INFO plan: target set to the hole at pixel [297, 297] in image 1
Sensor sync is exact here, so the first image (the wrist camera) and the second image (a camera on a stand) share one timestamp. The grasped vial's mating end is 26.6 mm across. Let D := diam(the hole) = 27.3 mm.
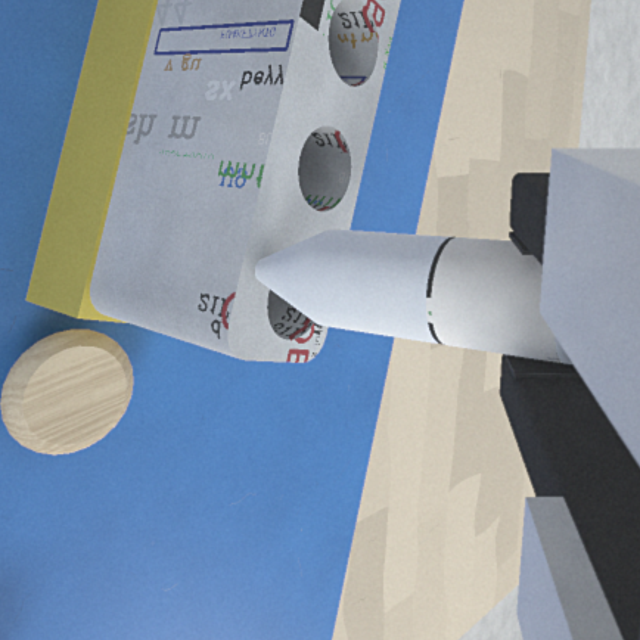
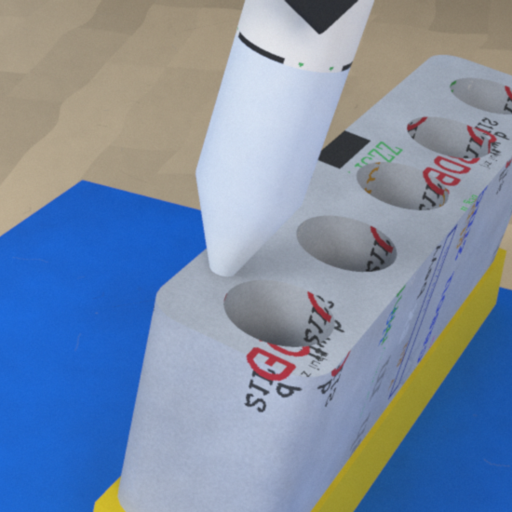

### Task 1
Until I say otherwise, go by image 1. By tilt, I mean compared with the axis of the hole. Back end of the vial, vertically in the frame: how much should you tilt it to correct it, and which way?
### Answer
5°, down

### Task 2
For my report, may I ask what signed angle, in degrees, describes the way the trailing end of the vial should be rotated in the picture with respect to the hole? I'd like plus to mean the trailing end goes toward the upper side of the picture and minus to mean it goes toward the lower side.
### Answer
-5°

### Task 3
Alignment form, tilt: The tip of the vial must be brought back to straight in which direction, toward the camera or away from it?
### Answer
The tip must be brought back 3° away from the camera.

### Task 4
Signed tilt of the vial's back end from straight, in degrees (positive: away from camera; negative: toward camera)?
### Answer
+3°

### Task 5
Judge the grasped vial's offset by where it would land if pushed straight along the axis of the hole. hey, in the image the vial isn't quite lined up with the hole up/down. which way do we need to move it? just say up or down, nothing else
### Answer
down

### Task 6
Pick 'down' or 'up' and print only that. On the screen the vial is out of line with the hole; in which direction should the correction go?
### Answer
down

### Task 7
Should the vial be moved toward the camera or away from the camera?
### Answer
away from the camera
